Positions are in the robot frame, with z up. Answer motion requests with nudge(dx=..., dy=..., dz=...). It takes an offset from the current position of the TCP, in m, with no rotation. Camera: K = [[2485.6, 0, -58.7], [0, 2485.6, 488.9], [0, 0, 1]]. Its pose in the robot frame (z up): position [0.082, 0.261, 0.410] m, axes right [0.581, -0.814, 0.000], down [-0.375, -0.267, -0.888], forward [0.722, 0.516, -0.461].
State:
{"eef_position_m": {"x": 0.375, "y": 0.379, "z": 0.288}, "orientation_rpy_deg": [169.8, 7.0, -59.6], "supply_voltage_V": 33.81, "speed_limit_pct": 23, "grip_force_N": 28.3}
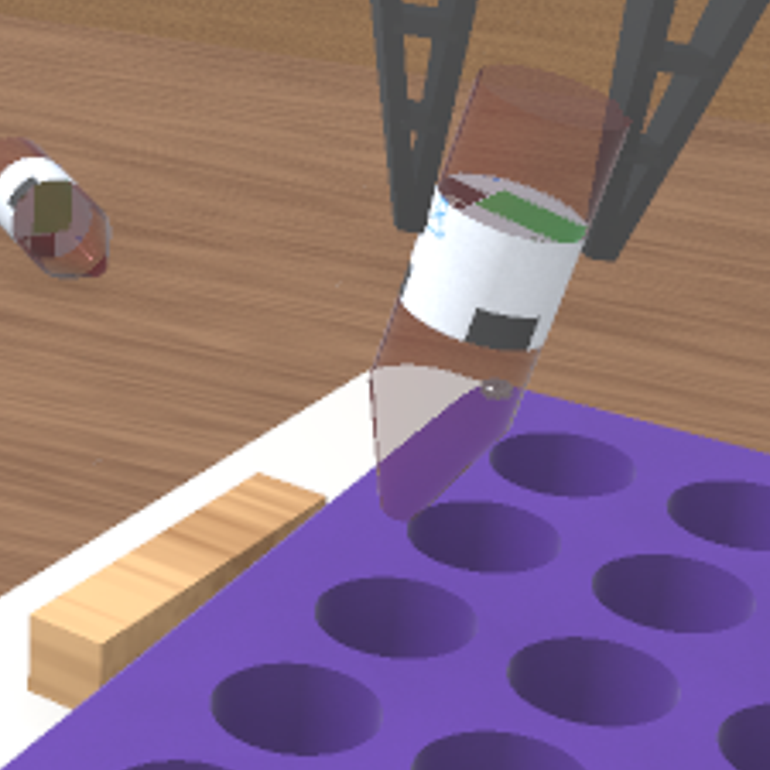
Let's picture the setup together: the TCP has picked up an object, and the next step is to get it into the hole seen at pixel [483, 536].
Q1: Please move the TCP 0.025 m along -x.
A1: nudge(dx=-0.025, dy=0.000, dz=0.000)

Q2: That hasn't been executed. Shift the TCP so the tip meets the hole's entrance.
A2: nudge(dx=0.016, dy=-0.007, dz=-0.009)
